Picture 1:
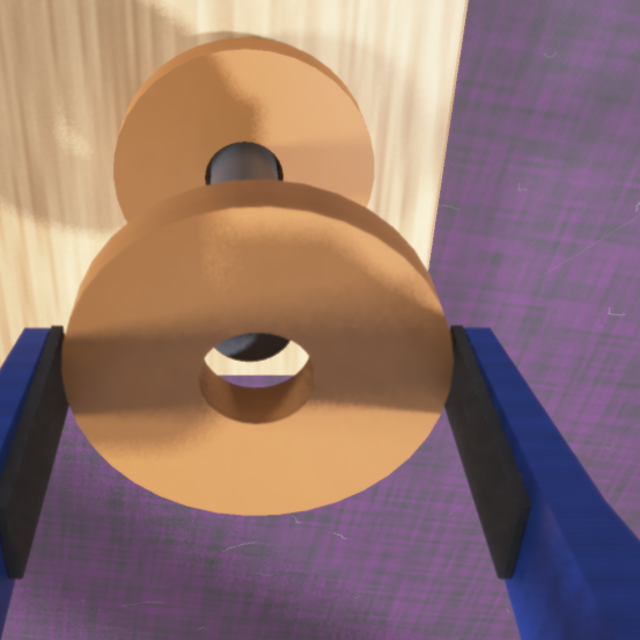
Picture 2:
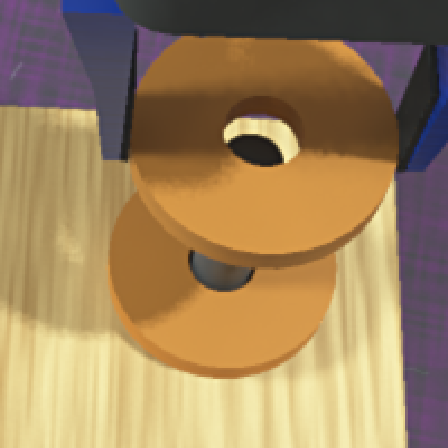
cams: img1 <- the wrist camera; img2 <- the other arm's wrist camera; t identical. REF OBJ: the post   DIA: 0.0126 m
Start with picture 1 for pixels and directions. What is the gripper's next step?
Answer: It's lined up and straight, so push it straight on.
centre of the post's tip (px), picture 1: [250, 326]
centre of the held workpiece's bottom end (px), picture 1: [256, 344]
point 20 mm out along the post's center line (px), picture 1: [254, 424]
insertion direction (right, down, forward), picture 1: [-0.01, -0.52, 0.86]
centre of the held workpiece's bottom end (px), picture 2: [259, 149]
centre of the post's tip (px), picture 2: [251, 162]
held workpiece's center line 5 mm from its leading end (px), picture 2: [262, 136]
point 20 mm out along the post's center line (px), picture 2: [266, 113]
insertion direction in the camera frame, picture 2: [-0.01, 0.43, 0.90]
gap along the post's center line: 5 mm
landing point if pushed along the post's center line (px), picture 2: [255, 160]
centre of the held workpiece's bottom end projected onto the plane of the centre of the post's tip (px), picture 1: [255, 323]
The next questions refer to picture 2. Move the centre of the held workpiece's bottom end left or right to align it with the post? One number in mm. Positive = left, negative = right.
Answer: 1
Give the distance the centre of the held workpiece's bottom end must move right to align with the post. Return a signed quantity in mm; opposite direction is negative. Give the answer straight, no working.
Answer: -1
